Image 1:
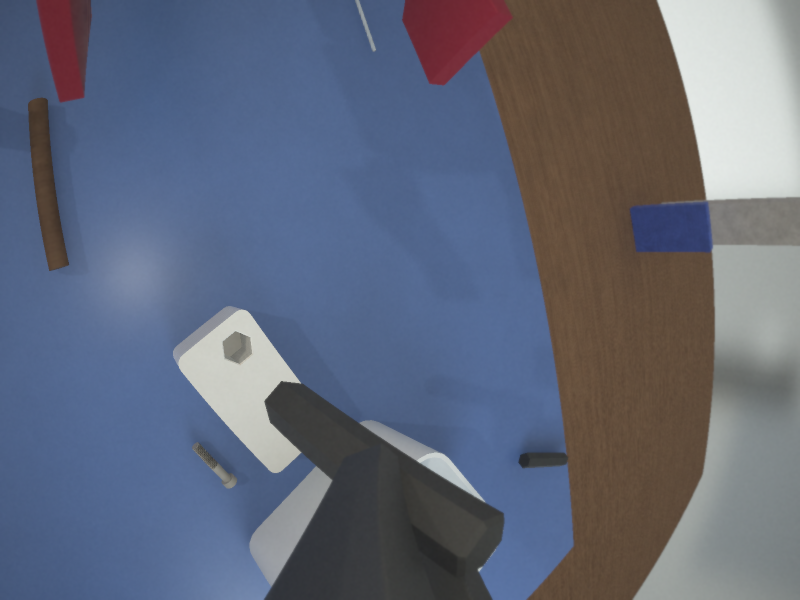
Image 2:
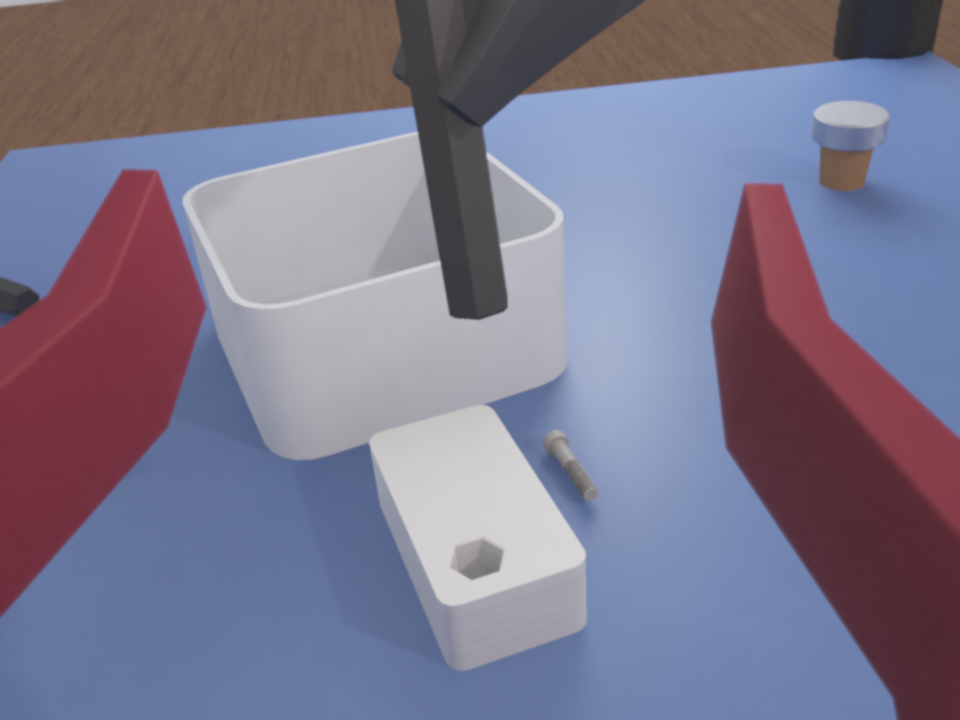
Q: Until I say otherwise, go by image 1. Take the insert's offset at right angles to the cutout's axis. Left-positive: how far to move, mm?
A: -5 mm
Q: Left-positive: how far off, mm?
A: 5 mm
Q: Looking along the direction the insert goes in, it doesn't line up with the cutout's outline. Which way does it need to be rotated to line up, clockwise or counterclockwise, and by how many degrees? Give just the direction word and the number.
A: clockwise 9
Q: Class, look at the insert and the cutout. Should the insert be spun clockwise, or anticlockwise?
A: clockwise
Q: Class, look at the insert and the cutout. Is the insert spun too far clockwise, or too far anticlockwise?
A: anticlockwise
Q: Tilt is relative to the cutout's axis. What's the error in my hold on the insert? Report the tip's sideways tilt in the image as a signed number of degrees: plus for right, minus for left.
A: -7°
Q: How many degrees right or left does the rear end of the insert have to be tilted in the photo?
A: 7° left.
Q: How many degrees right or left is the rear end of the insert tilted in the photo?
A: 7° right.
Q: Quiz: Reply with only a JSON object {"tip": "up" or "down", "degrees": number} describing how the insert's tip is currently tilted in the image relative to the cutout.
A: {"tip": "up", "degrees": 10}
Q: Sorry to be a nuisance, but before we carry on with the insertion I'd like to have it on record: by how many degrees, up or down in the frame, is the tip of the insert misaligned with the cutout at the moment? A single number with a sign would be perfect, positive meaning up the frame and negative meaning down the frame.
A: +10°
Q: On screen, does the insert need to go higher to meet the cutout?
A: Yes
